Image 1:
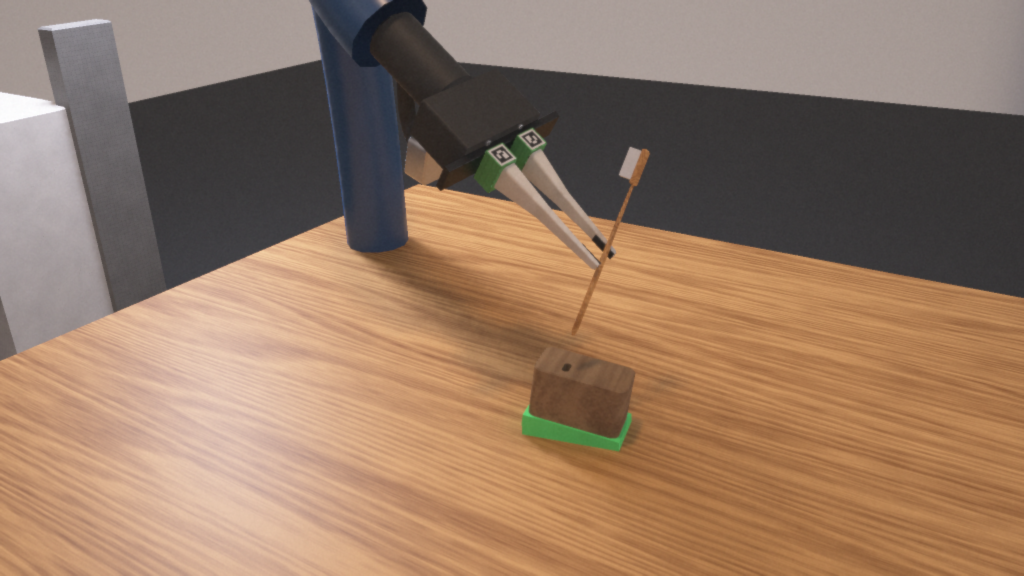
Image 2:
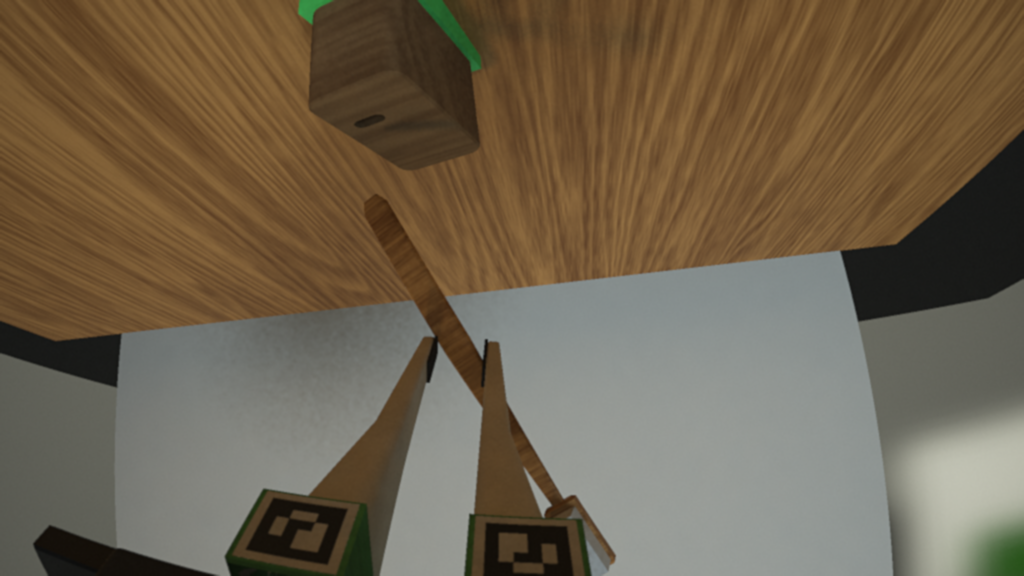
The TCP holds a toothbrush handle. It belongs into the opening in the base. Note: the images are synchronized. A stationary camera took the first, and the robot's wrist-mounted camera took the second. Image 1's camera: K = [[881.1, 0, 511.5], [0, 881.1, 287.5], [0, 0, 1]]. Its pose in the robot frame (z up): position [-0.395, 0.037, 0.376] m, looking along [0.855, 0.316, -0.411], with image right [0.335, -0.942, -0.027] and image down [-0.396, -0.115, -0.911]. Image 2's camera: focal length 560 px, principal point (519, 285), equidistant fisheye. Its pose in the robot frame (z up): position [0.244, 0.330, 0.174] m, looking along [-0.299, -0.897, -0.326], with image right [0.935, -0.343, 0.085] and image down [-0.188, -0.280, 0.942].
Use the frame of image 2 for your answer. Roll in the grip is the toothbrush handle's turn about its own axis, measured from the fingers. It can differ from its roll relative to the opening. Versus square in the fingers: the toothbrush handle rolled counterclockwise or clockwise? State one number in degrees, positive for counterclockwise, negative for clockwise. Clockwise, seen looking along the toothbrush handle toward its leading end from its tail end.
19
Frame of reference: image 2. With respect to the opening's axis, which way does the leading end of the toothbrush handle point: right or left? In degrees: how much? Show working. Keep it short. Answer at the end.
Leading end at (370, 199)
50 mm back along its center line: (445, 325)
If it were straight, that would be at (381, 348)
The difference has a component of 65.2 px right
At about 3.18 px/mm, that's 65.2 / 3.18 = 20.5 mm
Its tail end leans asin(20.5 / 50) = 24° that way, so its leading end points left
Final answer: Left, 24°
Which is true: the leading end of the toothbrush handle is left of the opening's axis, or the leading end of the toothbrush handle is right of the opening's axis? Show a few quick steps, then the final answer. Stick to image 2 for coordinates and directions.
Leading end at (370, 199), opening at (369, 121)
Gap along the axis ≈ 28.9 mm
Pushed straight in, it lands at (367, 123)
Its miss has a component of 2.2 px left
Scale that way ≈ 2.82 px/mm
Offset = 2.2 / 2.82 = 0.8 mm
Final answer: Left
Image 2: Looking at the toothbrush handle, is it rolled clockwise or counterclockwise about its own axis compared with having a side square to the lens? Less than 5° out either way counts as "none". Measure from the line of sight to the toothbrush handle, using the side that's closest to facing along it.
Counterclockwise
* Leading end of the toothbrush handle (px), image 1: (572, 335)
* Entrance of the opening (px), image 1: (566, 367)
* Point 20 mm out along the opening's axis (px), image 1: (570, 344)
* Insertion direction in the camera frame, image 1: [-0.10, 0.89, 0.45]
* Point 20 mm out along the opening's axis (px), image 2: (371, 172)
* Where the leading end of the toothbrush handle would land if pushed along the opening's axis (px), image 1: (567, 368)
